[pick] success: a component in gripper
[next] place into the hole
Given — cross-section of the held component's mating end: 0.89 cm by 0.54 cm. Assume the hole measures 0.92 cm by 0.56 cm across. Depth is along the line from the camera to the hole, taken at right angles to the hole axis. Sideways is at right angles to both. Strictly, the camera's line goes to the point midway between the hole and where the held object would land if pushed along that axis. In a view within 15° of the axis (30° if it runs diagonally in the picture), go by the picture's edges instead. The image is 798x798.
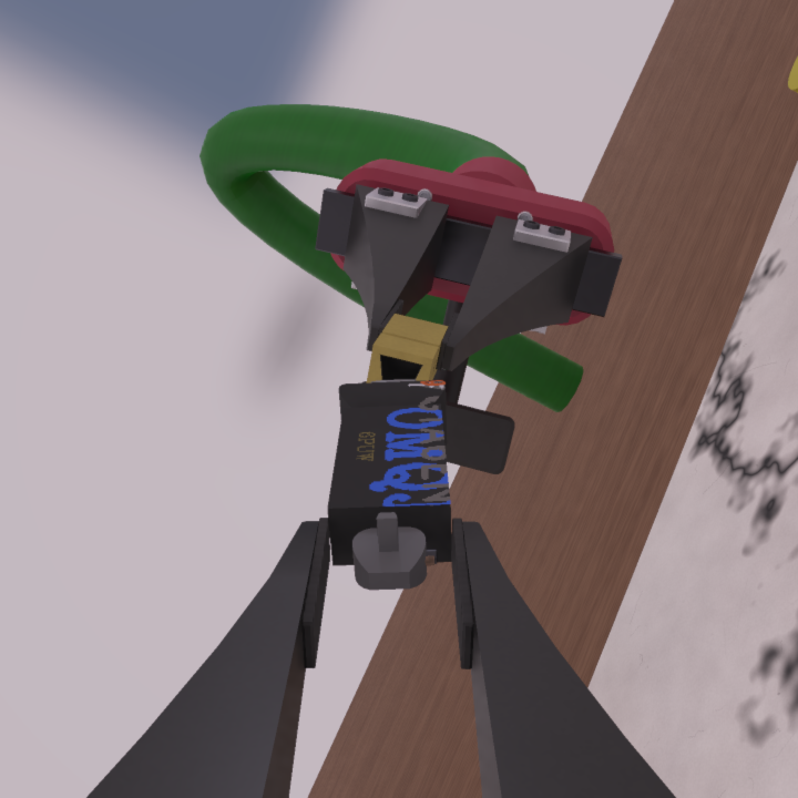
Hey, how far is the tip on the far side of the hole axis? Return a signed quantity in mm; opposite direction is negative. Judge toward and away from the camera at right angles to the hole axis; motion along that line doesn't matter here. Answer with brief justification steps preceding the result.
Tip at [394, 387], hole at [398, 372]
Gap along the axis ≈ 11.7 mm
Pushed straight in, it lands at [405, 367]
Its miss has a component of 7.1 px toward the camera
Scale that way ≈ 4.3 px/mm
Offset = 7.1 / 4.3 = 1.7 mm
Answer: -1.7

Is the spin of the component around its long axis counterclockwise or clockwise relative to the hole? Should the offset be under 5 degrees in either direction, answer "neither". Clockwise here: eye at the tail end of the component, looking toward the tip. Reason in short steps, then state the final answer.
Across its tip, its midline runs from [380, 388] to [408, 387]
Matched to the hole, that would run from [380, 385] to [408, 390]
So it's rolled about 13° counterclockwise
Answer: Counterclockwise

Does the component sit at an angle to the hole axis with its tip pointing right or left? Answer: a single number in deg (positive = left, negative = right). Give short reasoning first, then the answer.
Tip at [394, 387]
50 mm back along its center line: [390, 527]
If it were straight, that would be at [324, 516]
The difference has a component of 63.0 px right
At about 6.93 px/mm, that's 63.0 / 6.93 = 9.1 mm
Its tail end leans asin(9.1 / 50) = 10° that way, so its tip points left
Answer: +10
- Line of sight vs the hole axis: 24 degrees
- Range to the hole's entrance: 17.4 cm
